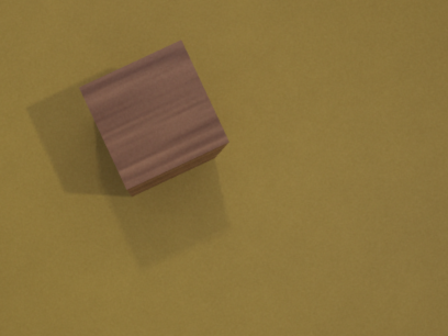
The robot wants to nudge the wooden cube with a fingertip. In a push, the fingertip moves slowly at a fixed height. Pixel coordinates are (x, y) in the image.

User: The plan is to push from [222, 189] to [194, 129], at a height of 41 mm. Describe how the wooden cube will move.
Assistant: It slides, and turns counterclockwise by about 30° (seen from above).

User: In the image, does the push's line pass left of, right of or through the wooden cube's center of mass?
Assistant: Right of it

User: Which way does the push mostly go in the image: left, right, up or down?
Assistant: up
